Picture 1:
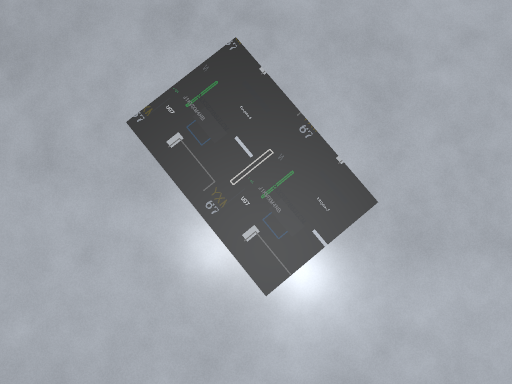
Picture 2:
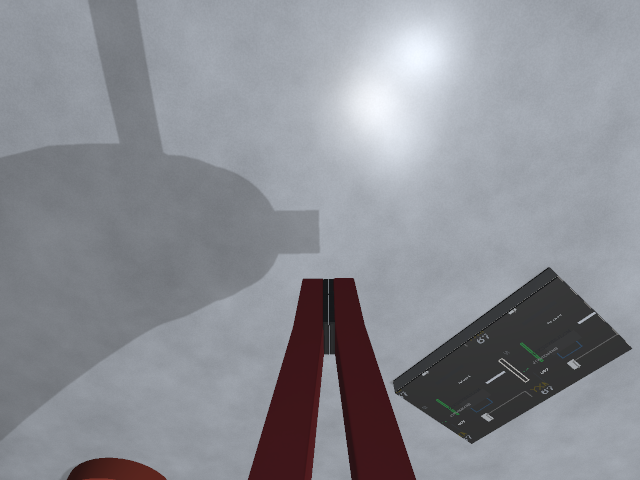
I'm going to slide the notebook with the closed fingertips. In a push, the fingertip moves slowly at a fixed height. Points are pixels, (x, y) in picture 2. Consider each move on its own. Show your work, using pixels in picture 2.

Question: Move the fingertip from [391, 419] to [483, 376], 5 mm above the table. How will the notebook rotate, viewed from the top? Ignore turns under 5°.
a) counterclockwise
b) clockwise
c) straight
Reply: Center of mass: [505, 365]
Looking along the push, its line passes 1 mm right of the center of mass.
That leaves almost no lever to turn it.
Answer: c

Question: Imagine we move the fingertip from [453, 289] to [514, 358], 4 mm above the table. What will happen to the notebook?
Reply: Center of mass: [505, 365]
Looking along the push, its line passes 7 mm left of the center of mass.
Pushing on the left turns it clockwise.
Answer: It slides, and turns clockwise by about 20° (seen from above).

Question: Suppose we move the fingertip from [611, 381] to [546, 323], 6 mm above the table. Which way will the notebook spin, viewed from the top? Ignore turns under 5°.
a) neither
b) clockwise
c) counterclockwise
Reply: Center of mass: [505, 365]
Looking along the push, its line passes 39 mm right of the center of mass.
Pushing on the right turns it counterclockwise.
Answer: c
